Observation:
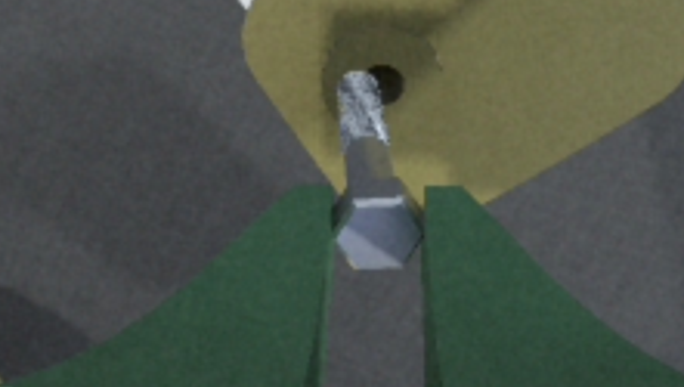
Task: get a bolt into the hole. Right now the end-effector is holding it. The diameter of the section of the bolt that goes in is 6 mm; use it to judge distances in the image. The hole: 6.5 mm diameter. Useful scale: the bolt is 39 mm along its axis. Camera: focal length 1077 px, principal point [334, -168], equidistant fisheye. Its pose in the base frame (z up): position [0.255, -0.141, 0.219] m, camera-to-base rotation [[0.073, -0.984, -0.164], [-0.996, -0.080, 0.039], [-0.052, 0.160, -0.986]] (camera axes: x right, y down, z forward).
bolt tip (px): [357, 88]
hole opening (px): [382, 85]
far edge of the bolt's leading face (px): [356, 107]
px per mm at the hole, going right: 6.9
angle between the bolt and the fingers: 5°
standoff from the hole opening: 0.004 m
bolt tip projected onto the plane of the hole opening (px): [357, 79]
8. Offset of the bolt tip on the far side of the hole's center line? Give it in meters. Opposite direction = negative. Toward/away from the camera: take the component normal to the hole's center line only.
-0.001
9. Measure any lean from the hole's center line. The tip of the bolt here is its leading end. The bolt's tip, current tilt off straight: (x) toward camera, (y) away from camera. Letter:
x
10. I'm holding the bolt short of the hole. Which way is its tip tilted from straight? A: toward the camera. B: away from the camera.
A
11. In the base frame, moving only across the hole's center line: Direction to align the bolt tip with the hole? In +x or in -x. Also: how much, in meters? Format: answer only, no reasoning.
-x, 0.001 m
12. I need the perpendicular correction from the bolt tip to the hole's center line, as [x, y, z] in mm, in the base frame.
[-0.6, -3.6, 0.0]
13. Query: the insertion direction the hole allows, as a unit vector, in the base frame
[0.00, 0.00, -1.00]
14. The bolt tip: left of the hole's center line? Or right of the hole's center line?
left
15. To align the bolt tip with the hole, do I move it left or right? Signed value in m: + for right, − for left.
0.004
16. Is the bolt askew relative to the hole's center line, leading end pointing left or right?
left
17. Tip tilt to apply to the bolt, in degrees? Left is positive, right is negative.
-5°
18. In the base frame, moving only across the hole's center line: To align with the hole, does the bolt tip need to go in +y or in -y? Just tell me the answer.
-y
